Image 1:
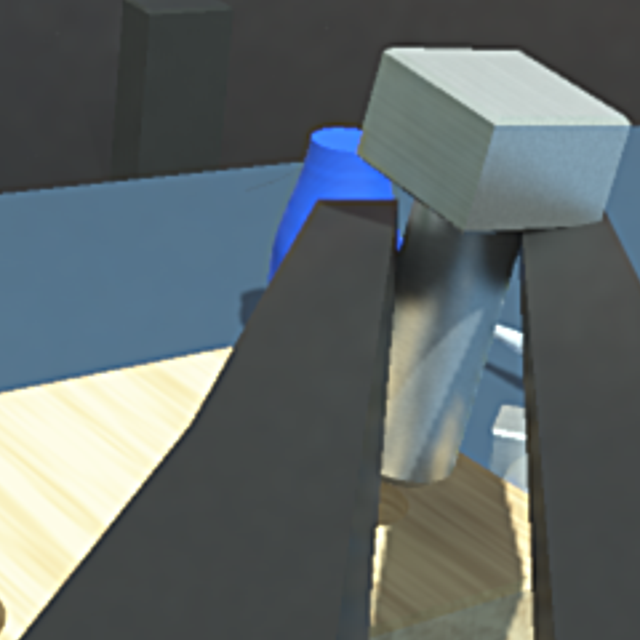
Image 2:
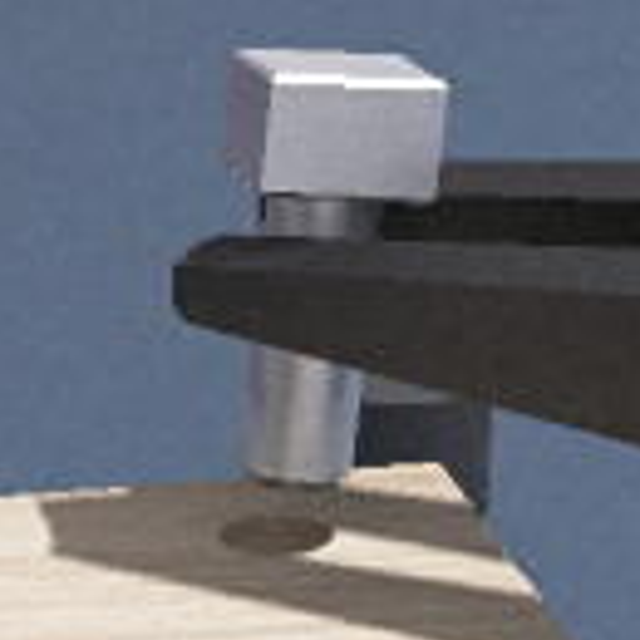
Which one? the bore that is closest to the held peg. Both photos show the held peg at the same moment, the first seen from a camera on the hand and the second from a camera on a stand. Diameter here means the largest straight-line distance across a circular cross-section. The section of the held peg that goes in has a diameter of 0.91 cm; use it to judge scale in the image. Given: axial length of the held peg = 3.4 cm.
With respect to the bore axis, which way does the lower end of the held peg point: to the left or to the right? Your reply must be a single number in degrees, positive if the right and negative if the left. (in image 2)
-5
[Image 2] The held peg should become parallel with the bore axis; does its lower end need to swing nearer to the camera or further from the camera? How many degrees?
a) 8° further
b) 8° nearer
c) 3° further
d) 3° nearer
a
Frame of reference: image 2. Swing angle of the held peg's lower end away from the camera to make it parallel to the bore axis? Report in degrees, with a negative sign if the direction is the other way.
8
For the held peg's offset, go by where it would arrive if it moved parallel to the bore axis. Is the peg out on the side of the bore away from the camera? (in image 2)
Yes
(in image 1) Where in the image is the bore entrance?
(351, 501)
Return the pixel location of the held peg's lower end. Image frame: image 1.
(395, 466)
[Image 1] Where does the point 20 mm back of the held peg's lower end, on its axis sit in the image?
(461, 243)
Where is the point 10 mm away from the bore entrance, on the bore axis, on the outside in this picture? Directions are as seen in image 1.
(363, 387)
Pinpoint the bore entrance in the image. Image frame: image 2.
(276, 535)
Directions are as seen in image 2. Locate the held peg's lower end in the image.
(292, 483)
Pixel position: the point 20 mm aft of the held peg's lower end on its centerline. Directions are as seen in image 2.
(320, 238)
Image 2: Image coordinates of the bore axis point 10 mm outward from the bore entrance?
(278, 417)
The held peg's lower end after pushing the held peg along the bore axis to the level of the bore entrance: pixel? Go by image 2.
(292, 522)
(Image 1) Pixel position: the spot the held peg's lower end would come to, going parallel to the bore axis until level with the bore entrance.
(391, 504)
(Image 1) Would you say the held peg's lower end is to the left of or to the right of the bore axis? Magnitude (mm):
3 mm right
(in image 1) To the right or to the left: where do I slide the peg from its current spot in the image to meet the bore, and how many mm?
To the left, 3 mm
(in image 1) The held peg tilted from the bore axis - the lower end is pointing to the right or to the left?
left
